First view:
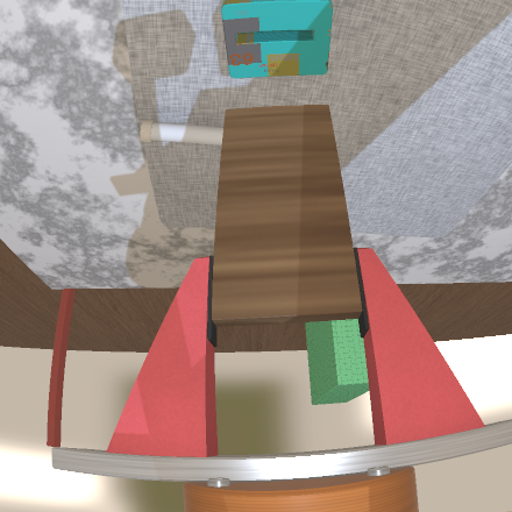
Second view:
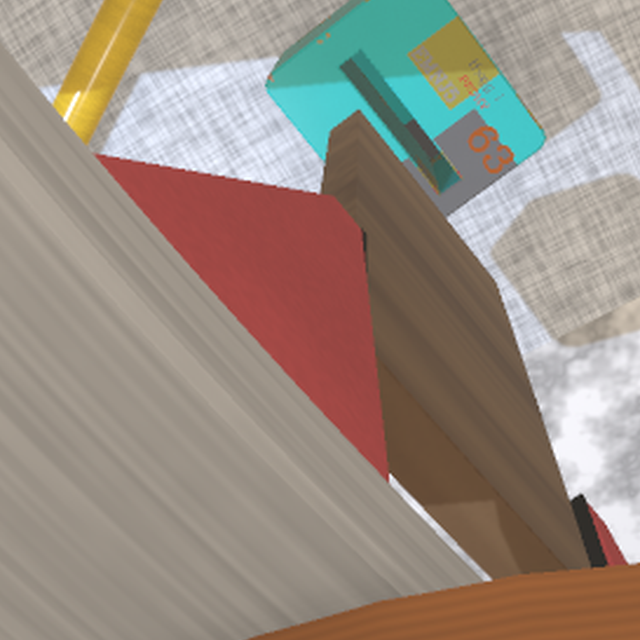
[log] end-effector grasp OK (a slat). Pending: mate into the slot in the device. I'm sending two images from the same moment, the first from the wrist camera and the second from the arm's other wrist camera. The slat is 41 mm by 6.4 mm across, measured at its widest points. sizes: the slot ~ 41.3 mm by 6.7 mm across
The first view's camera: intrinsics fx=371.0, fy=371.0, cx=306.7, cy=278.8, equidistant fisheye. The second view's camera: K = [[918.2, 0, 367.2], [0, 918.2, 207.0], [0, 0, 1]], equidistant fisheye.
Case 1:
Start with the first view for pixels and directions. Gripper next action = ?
It's lined up and straight, so push it straight in.
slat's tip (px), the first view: (277, 111)
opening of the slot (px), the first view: (274, 36)
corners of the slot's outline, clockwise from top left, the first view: (235, 33), (314, 30), (313, 40), (236, 44)
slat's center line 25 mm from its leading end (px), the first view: (279, 154)
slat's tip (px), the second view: (416, 208)
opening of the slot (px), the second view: (401, 123)
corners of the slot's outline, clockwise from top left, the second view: (339, 67), (360, 50), (461, 179), (440, 194)
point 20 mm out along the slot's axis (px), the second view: (404, 143)
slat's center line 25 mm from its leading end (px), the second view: (424, 260)
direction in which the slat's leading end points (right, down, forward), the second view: [0.00, -0.31, 0.95]
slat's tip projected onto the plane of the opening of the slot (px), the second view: (401, 124)
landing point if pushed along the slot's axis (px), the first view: (274, 36)
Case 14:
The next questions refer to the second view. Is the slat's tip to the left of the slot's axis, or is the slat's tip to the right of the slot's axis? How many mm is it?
0.1 mm right
